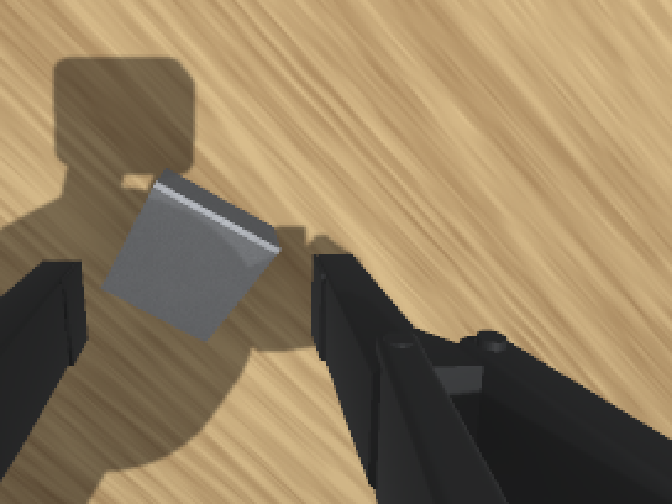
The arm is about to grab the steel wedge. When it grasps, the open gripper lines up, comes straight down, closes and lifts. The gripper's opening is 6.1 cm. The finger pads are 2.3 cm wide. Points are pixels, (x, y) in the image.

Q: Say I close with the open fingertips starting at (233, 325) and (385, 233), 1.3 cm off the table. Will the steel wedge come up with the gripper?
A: No.
